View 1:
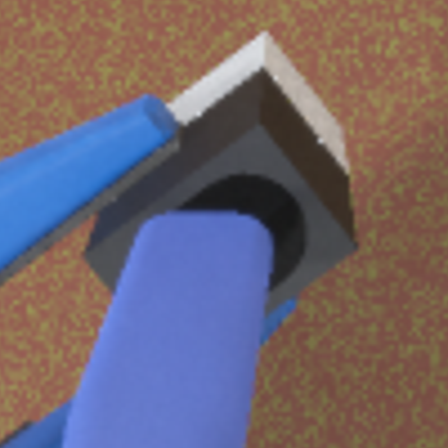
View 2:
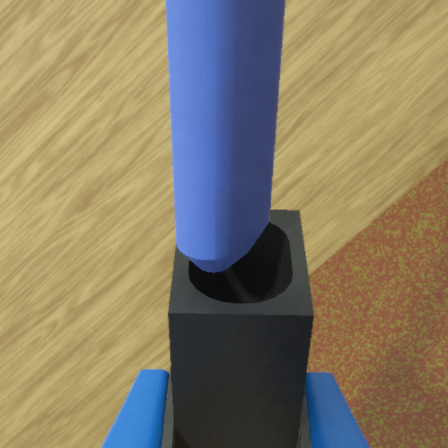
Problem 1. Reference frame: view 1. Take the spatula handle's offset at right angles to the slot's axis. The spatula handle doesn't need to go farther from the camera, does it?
Yes, it does.

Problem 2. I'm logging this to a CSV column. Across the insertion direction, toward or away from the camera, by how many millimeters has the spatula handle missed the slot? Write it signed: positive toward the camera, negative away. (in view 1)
1.6

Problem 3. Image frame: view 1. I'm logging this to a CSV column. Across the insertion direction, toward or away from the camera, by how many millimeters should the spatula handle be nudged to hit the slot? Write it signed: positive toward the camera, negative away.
-1.6

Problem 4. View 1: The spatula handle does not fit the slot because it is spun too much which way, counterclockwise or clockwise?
clockwise

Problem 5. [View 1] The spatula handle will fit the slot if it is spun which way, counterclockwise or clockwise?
counterclockwise

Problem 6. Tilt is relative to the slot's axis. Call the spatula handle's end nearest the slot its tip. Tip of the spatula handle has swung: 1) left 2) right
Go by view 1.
2

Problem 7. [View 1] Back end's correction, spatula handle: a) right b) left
a

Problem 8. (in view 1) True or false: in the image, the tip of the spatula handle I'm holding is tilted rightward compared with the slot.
True

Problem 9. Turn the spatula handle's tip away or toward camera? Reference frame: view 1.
away

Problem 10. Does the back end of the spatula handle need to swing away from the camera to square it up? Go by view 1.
No

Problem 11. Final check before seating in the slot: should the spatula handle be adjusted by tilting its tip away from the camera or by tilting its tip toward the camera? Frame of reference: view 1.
It should be adjusted by tilting its tip 2° away from the camera.

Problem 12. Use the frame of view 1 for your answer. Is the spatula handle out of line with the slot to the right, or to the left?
left

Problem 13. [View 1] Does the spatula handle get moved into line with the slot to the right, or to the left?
right

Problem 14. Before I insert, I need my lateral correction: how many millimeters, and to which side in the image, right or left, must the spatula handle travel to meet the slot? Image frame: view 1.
1.6 mm, right
